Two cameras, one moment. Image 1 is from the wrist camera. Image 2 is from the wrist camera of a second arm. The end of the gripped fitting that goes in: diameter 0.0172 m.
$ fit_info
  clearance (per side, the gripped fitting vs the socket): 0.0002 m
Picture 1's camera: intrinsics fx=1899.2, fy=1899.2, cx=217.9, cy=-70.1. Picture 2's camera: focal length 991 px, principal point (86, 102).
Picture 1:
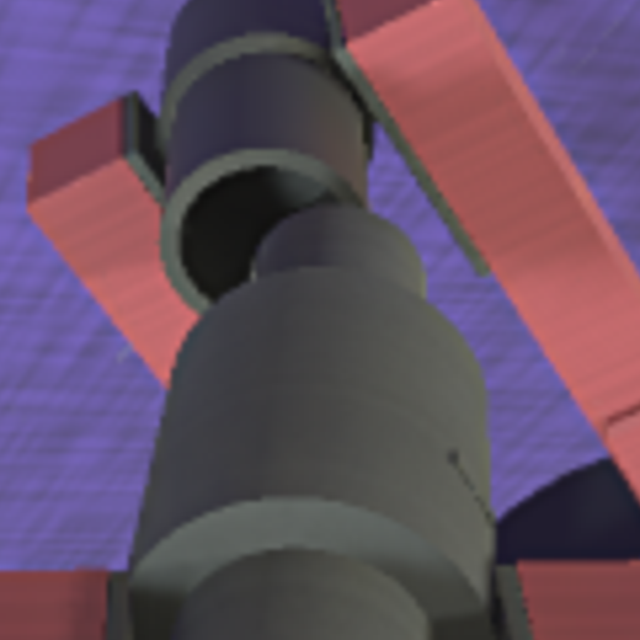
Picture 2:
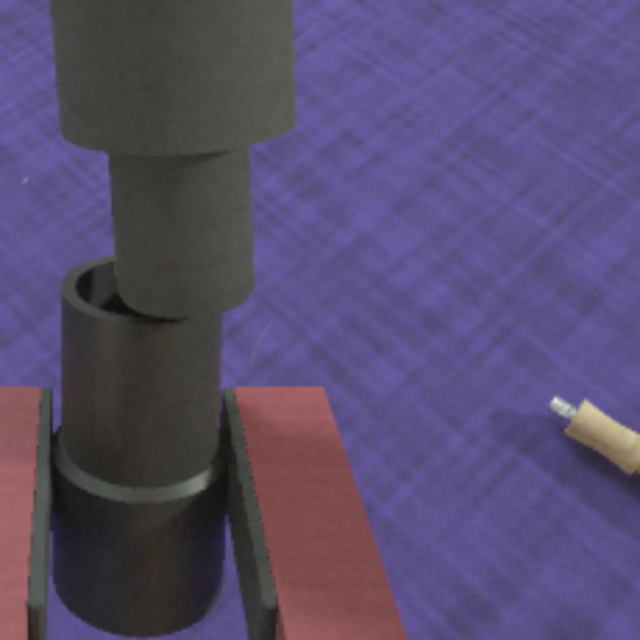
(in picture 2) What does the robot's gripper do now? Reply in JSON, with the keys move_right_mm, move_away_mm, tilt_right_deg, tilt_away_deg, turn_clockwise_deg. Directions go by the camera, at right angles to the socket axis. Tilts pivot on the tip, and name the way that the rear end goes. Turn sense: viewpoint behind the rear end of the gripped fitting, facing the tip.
{"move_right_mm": -5.6, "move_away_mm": 5.2, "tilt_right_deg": 4, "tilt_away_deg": -2, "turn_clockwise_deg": 0}
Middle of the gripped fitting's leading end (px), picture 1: (339, 276)
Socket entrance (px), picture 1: (265, 244)
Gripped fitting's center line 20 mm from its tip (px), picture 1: (328, 394)
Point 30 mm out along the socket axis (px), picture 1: (264, 425)
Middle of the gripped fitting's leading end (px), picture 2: (185, 290)
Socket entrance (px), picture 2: (141, 286)
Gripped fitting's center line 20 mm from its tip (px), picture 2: (177, 136)
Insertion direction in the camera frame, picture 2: [0.00, 0.97, 0.25]
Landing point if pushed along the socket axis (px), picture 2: (185, 305)
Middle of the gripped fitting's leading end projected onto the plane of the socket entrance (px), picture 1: (338, 265)
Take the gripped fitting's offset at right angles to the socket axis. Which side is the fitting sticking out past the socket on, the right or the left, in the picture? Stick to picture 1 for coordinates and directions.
right
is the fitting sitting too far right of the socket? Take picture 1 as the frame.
yes
